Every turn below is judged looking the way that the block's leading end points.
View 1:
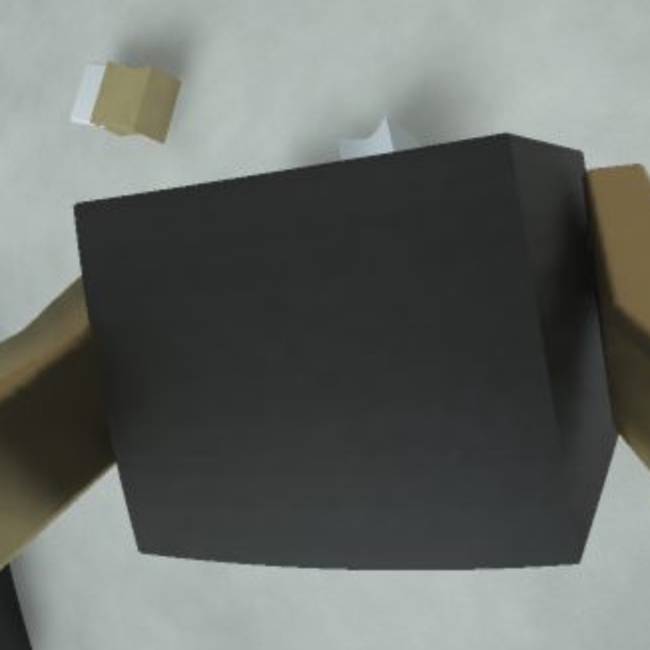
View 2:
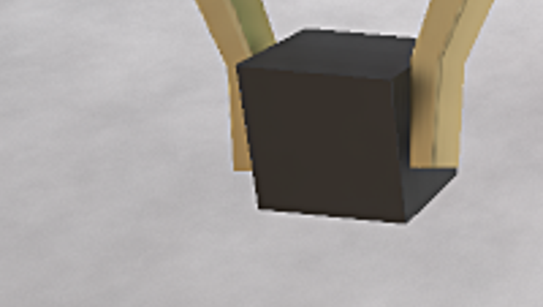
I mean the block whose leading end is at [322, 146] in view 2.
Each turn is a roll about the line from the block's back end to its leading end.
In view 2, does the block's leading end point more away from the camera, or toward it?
Toward
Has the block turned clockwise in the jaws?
No
